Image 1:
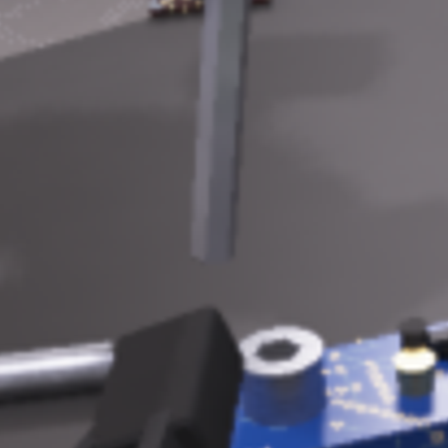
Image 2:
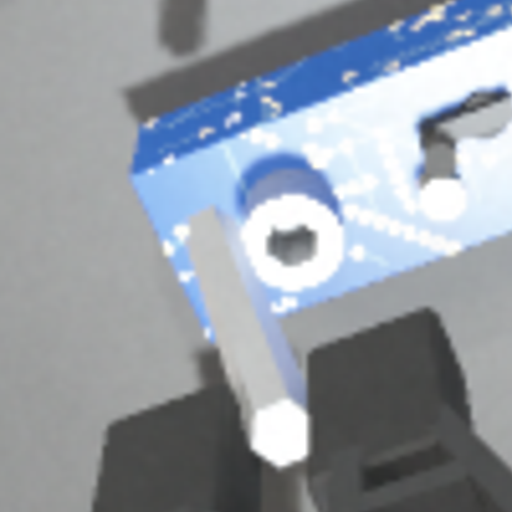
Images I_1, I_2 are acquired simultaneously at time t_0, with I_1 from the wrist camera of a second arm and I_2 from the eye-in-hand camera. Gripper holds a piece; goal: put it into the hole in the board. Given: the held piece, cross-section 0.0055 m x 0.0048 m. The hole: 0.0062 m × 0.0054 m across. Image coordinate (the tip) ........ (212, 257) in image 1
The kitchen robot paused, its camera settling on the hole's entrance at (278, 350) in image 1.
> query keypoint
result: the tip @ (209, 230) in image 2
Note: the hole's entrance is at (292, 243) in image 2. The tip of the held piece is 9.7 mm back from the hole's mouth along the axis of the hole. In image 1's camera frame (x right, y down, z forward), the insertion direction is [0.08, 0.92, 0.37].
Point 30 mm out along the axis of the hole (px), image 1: (248, 121)
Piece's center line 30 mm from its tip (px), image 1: (227, 18)
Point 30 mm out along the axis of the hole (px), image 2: (291, 385)
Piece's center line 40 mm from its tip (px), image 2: (266, 383)
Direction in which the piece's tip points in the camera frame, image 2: [-0.13, -0.29, 0.95]
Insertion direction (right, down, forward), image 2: [0.02, -0.41, 0.91]
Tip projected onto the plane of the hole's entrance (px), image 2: (213, 191)
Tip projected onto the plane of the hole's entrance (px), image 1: (222, 325)

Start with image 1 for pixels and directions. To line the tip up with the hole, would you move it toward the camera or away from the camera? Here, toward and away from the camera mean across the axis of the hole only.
Toward

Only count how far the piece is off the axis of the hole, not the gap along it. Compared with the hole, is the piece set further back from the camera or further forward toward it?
Further back

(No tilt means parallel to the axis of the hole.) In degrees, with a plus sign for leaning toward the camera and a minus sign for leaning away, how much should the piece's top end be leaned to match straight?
+5°

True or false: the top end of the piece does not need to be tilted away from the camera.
True

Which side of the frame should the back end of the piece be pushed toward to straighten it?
Left

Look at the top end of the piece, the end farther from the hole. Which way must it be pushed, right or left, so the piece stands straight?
Left

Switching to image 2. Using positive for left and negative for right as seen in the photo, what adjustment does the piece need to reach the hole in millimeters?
-8.5 mm

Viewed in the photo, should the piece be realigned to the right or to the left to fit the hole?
Right
